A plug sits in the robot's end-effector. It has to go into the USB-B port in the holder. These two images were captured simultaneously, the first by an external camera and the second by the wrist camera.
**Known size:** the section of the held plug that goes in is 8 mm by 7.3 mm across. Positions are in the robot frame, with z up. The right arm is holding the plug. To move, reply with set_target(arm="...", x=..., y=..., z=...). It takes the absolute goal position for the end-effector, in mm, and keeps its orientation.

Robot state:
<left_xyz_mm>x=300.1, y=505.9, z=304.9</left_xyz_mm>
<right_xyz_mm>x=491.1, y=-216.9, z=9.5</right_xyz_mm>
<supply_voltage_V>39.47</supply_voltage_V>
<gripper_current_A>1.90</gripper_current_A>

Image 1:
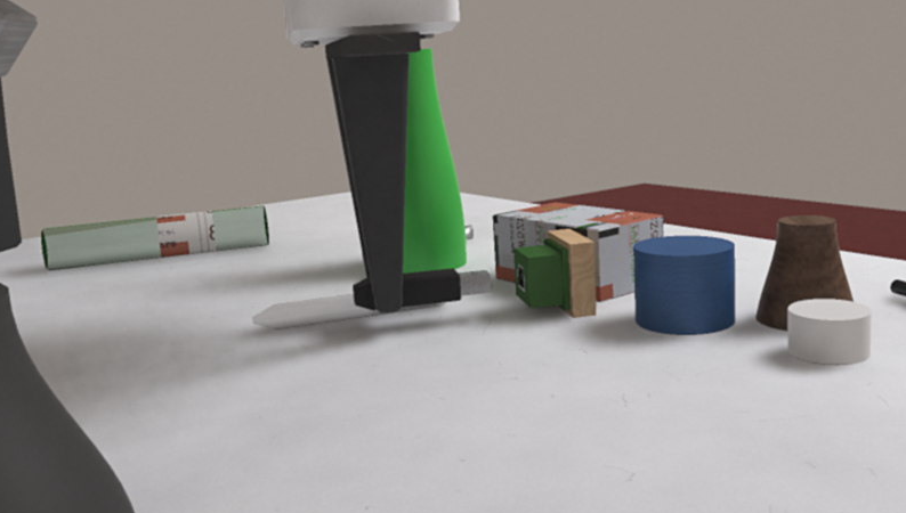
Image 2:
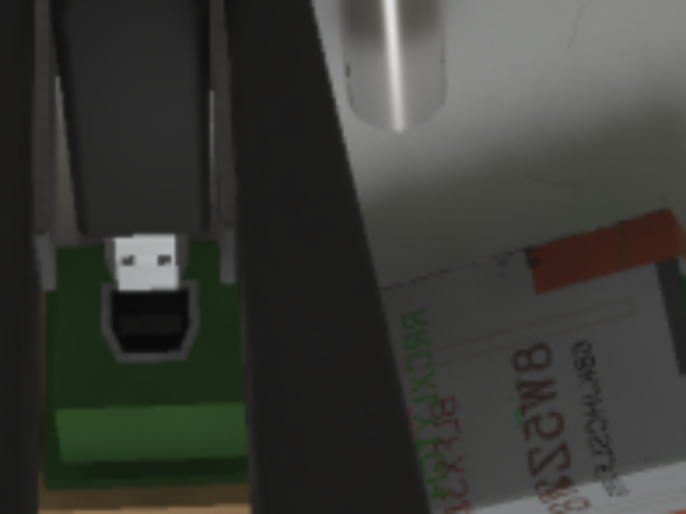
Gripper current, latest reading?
1.90 A
